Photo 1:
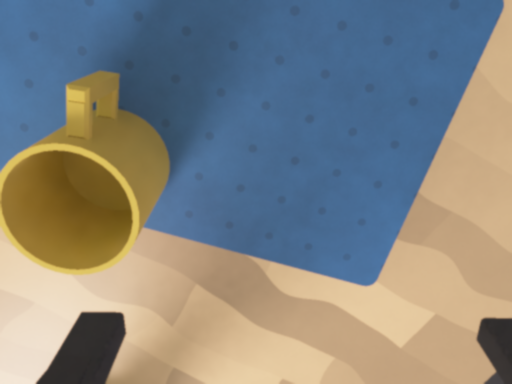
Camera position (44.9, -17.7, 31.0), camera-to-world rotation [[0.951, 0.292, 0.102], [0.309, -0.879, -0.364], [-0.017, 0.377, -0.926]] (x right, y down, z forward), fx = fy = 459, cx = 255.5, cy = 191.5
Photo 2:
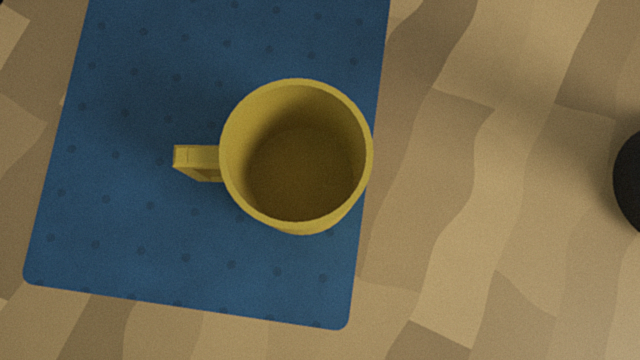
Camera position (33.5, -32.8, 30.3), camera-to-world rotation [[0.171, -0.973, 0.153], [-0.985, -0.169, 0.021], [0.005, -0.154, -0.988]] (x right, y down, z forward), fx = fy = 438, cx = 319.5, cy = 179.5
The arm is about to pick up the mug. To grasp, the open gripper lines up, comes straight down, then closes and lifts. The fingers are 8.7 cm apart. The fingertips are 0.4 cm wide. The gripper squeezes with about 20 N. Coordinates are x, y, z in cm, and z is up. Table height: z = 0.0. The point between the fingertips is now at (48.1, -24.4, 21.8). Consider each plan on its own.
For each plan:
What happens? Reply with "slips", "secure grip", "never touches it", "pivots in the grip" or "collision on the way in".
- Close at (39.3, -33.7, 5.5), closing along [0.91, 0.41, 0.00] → slips
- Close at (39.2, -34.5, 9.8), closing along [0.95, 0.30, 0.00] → never touches it
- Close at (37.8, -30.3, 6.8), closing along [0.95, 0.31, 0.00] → secure grip
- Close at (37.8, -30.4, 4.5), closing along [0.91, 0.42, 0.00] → secure grip
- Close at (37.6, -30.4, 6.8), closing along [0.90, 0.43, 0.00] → secure grip
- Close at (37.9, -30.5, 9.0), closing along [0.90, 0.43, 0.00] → never touches it
